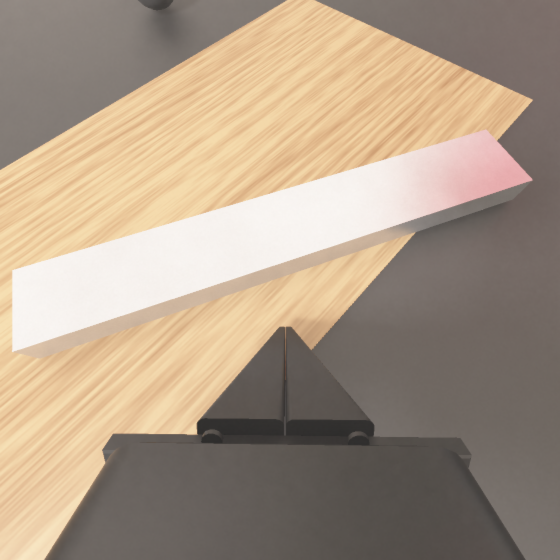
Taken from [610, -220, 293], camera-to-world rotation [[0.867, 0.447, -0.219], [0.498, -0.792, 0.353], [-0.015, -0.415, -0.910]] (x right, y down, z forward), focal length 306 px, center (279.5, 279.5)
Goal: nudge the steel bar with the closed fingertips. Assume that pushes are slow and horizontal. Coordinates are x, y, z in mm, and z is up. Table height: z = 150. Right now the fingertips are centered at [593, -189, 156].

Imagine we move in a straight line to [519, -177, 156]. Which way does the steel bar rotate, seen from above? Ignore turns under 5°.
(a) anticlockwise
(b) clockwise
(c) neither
b

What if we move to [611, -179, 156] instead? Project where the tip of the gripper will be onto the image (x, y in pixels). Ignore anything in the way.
[330, 333]

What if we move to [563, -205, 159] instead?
[211, 329]
